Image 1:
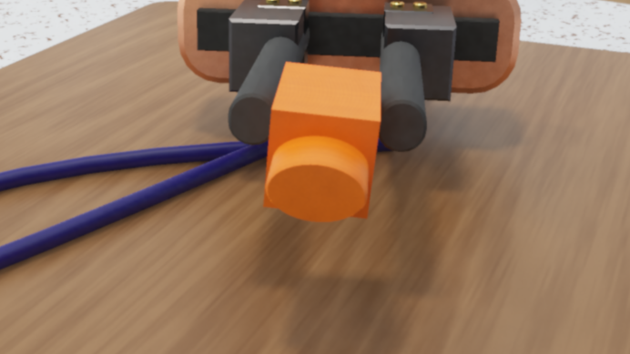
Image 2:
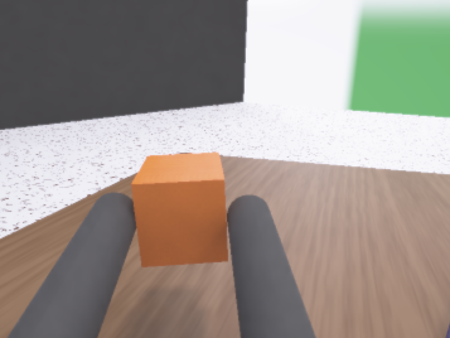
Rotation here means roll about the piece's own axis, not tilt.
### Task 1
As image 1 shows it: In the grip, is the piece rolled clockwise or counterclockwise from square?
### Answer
clockwise
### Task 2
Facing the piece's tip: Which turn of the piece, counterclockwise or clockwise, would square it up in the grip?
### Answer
counterclockwise
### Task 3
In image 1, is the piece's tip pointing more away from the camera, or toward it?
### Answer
toward
